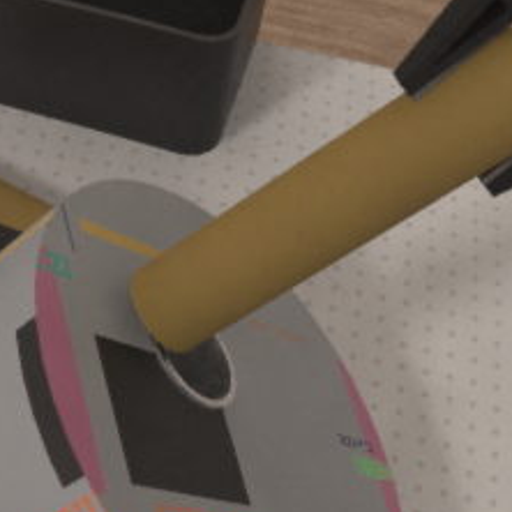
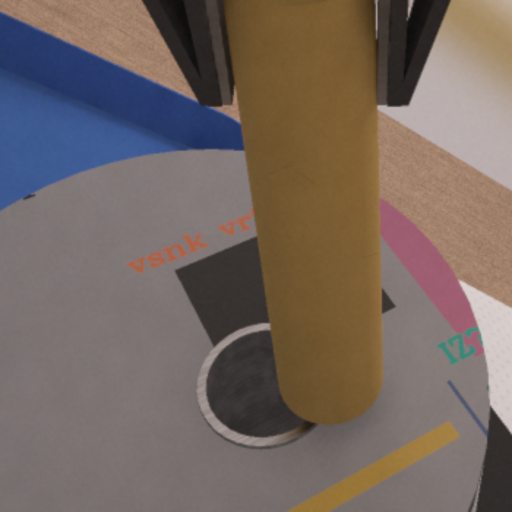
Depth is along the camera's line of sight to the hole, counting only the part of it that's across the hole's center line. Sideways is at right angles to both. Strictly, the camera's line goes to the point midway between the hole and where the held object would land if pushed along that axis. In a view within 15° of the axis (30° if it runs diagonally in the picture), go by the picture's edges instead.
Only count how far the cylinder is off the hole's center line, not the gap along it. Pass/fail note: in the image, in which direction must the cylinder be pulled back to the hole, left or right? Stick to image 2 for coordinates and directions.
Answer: Left

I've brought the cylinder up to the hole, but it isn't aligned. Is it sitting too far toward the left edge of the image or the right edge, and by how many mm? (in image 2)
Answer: The right edge, 13.6 mm

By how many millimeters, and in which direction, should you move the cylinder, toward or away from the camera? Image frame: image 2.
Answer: 1.9 mm away from the camera

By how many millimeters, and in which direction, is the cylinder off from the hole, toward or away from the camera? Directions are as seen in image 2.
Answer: 1.9 mm toward the camera

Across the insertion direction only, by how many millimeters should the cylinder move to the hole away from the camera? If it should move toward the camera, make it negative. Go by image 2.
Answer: +1.9 mm

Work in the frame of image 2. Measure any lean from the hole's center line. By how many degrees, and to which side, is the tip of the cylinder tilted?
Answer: 2° to the right

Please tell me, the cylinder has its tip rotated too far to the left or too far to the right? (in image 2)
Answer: Too far to the right.

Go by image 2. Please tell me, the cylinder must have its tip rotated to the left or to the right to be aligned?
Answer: To the left.
